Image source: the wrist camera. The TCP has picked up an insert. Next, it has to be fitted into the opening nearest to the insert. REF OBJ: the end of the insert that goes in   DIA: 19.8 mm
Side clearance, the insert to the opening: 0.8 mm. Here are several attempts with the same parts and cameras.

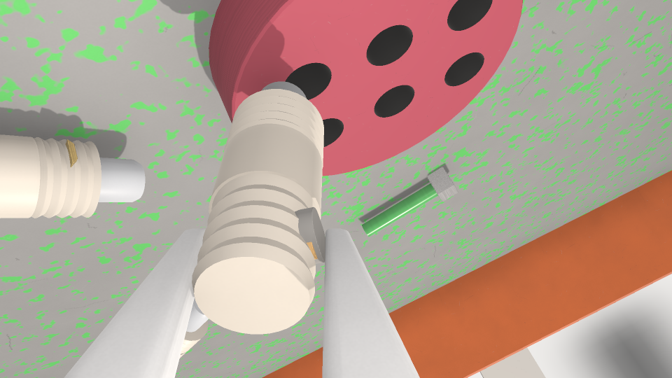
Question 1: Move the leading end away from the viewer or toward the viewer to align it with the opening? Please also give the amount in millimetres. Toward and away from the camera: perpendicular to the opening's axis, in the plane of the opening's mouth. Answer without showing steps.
Away, 4.3 mm

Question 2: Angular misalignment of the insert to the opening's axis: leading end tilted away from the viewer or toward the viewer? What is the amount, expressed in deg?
Away, 28°

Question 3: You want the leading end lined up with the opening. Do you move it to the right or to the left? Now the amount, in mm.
Right, 12.1 mm

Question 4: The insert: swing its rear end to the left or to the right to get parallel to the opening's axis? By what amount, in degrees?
Right, 16°

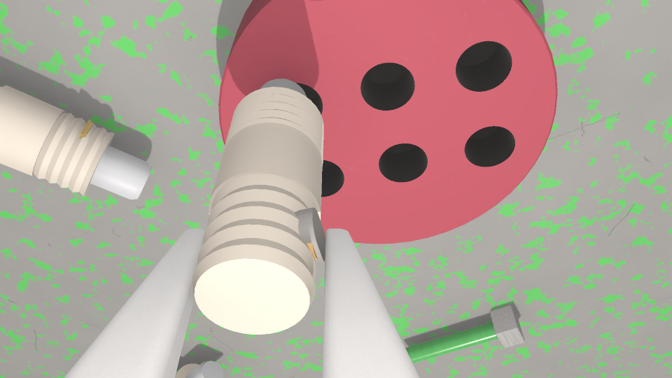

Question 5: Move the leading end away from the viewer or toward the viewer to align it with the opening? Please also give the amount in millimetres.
Away, 4.2 mm

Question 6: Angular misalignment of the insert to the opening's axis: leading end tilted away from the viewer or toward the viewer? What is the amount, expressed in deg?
Away, 1°

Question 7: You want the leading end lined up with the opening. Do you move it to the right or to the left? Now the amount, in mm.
Right, 5.9 mm
